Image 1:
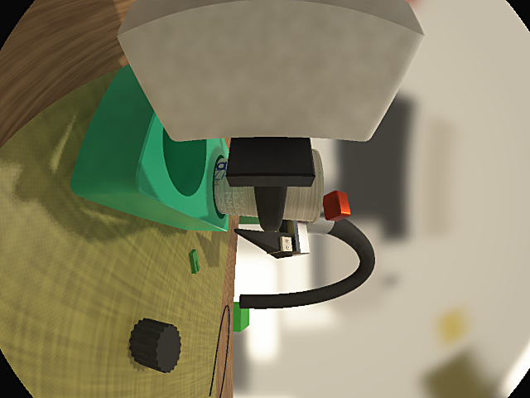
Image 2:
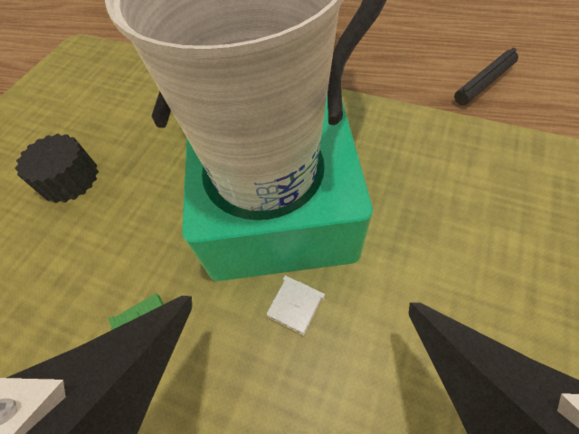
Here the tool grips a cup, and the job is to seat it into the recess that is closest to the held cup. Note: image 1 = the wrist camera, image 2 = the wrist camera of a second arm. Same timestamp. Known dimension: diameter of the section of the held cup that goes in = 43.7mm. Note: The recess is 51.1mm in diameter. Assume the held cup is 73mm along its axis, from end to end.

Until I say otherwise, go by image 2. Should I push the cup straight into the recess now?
Yes. It's lined up and straight, so slide it straight in.

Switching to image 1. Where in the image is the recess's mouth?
[221, 186]

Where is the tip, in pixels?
[222, 186]

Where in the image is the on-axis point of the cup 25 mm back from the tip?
[253, 185]

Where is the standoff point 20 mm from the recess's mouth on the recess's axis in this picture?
[246, 186]

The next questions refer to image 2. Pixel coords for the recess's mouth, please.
[262, 167]

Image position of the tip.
[264, 166]

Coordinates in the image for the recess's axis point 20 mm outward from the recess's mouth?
[256, 132]

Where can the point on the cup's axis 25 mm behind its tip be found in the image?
[255, 121]

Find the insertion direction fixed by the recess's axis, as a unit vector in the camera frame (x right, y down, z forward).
[0.06, 0.51, 0.86]

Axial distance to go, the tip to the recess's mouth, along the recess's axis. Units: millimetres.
0 mm

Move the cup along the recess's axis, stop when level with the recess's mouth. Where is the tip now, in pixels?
[264, 166]

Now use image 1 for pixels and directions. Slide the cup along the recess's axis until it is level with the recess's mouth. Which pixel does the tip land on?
[221, 186]
